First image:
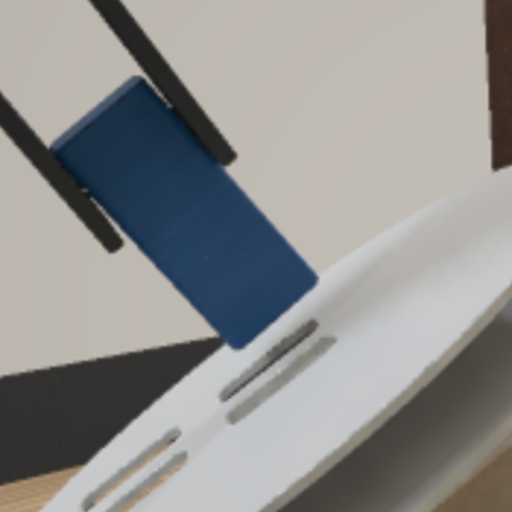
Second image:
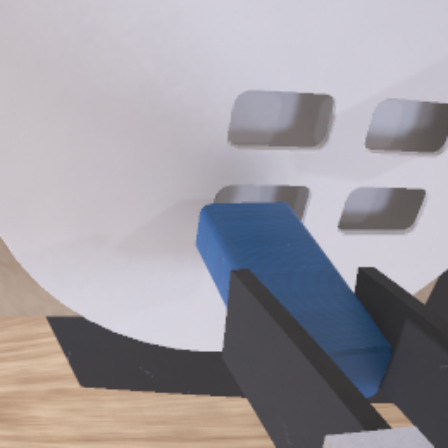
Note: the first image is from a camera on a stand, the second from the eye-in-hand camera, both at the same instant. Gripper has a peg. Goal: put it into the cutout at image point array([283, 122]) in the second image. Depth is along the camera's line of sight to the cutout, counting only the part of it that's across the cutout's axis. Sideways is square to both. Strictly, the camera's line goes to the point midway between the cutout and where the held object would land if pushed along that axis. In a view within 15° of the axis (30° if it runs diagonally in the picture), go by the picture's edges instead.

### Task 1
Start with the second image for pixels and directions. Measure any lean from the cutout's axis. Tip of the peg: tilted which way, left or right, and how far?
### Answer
7° to the left
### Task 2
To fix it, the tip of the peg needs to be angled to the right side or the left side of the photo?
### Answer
It needs to be angled to the right side.
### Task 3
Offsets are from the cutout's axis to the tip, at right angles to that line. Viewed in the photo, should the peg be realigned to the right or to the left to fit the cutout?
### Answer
Right
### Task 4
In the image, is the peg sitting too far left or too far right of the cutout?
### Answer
Left
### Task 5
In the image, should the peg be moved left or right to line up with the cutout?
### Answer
Right
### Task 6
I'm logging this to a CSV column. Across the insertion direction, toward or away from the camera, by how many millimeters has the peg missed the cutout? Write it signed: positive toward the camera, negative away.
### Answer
-20.7
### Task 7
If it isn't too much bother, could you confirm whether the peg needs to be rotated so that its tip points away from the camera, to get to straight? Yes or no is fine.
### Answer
No
